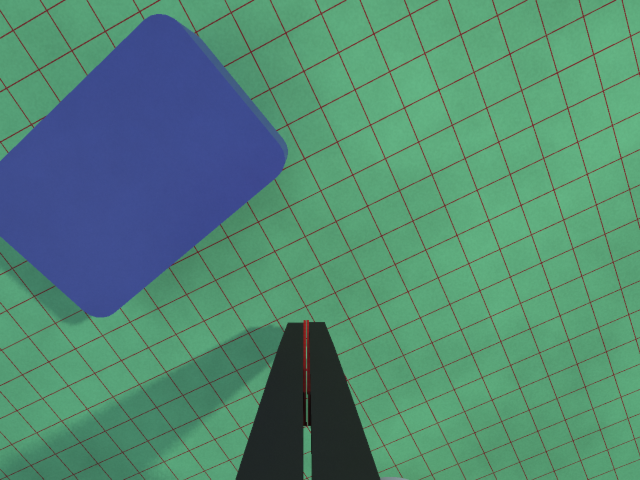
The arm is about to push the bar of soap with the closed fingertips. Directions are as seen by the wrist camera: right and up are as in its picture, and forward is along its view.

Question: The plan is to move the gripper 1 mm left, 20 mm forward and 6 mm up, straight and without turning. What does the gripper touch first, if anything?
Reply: The table
